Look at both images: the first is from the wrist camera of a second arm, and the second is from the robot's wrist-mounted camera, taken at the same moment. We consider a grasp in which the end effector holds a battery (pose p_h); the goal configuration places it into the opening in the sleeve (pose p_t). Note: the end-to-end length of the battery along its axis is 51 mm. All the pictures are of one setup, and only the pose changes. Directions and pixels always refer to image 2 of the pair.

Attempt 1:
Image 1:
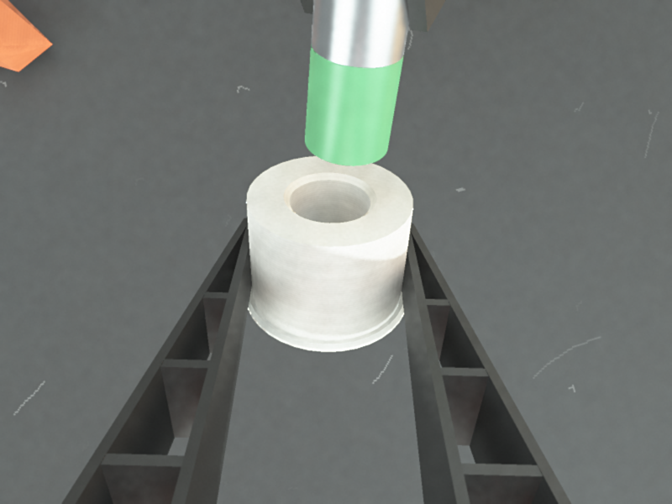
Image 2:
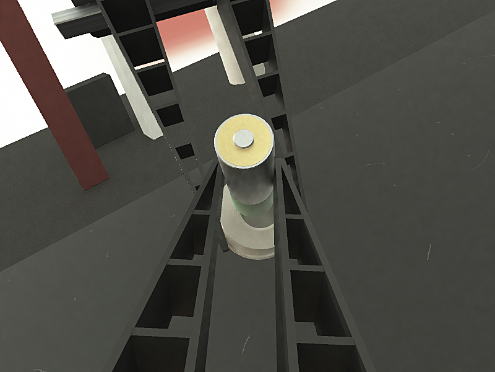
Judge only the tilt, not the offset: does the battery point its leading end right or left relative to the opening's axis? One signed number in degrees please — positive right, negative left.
+4
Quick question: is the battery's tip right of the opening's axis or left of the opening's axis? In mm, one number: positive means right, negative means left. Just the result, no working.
-3
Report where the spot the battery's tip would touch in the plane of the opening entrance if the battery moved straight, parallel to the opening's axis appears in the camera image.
(252, 204)
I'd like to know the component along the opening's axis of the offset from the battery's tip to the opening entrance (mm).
12 mm

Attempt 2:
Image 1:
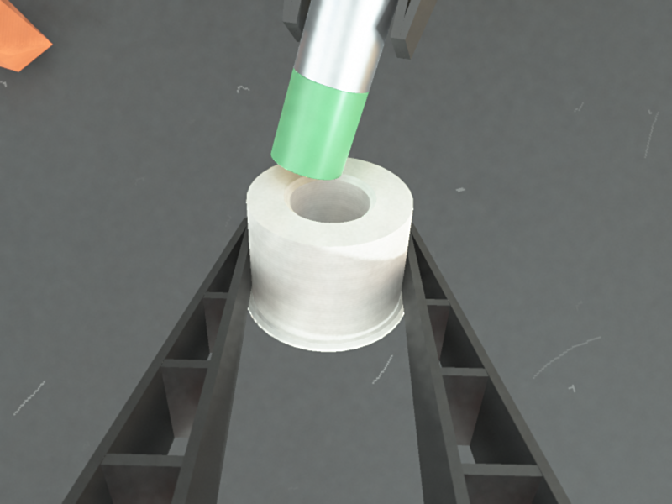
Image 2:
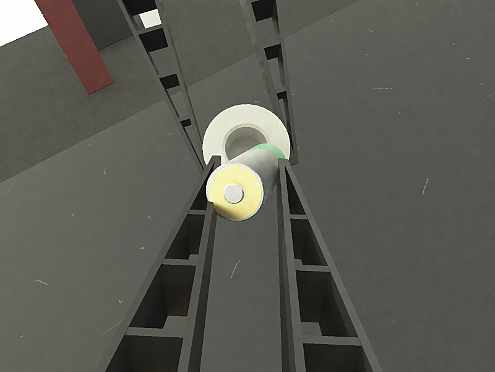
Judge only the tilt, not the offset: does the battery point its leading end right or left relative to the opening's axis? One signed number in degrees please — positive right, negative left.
+11
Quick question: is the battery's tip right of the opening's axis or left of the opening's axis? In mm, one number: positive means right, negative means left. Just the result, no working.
+7
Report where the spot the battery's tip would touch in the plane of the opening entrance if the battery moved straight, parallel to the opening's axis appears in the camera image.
(265, 164)
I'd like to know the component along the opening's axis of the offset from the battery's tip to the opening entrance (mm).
2 mm

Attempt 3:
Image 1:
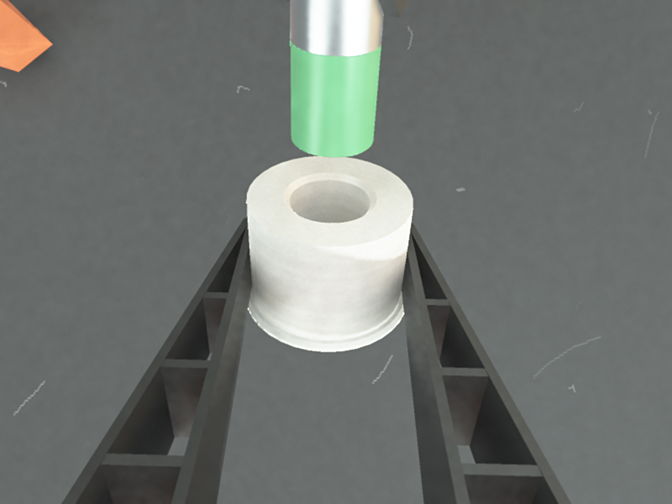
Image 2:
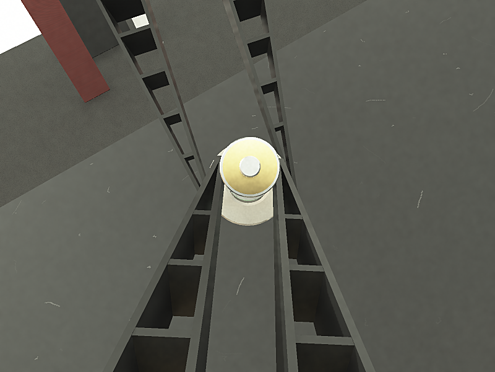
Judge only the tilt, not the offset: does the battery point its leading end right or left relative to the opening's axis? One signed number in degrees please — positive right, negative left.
0
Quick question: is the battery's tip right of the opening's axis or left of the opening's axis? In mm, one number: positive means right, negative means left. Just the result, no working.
0
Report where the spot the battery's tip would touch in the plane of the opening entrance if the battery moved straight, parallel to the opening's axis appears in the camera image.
(248, 182)
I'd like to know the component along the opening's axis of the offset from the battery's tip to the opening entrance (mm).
12 mm
